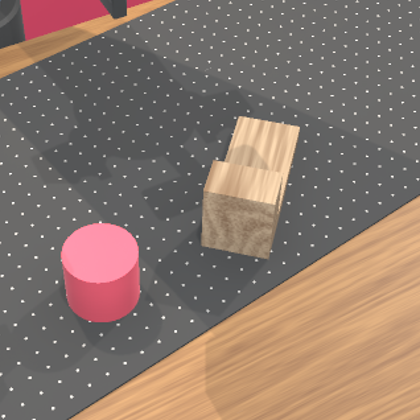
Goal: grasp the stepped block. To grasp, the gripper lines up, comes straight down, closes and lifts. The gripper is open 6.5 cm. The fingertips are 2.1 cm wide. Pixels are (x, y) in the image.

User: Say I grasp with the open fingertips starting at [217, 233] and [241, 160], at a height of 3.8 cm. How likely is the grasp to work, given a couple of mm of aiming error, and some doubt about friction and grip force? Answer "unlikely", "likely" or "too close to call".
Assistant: likely
